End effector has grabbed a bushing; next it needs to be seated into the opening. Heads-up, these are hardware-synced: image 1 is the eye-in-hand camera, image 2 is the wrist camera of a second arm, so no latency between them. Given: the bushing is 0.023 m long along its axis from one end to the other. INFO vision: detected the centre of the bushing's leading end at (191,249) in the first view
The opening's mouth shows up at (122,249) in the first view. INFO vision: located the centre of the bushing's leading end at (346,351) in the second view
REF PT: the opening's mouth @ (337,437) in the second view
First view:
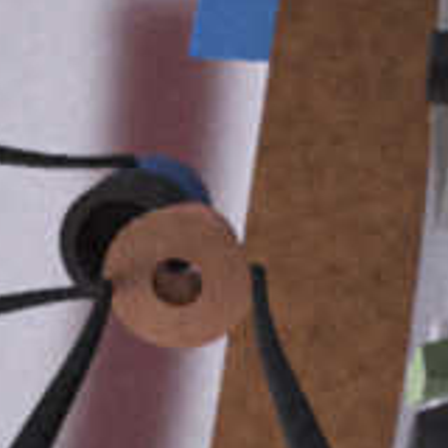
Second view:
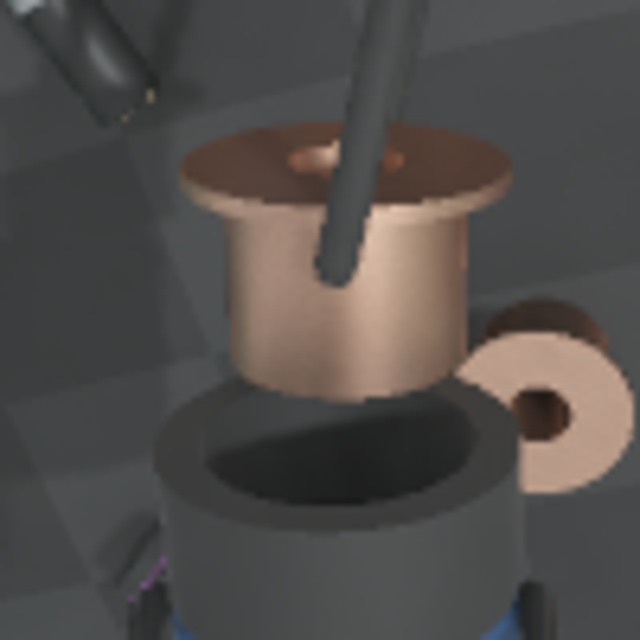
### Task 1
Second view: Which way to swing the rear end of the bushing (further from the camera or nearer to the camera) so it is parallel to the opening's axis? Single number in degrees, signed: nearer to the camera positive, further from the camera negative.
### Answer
2
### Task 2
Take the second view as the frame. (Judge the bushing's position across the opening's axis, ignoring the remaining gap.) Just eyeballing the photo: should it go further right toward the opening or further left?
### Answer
It should go further left.
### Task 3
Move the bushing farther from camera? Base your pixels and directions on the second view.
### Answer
No
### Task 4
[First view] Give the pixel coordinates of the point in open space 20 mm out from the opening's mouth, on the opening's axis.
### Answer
(99,274)
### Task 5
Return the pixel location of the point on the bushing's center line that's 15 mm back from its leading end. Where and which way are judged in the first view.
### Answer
(182,270)
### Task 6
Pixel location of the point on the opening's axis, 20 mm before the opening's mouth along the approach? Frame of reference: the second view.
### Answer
(330,260)
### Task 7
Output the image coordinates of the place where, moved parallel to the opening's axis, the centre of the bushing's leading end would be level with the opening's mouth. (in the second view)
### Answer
(346,356)
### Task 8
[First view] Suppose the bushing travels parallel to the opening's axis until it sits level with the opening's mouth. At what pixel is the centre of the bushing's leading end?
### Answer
(191,249)
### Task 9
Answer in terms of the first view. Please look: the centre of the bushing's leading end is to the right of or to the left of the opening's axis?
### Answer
Right
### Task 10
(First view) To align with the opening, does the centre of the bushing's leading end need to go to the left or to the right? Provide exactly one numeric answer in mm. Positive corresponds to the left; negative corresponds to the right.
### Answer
20.3
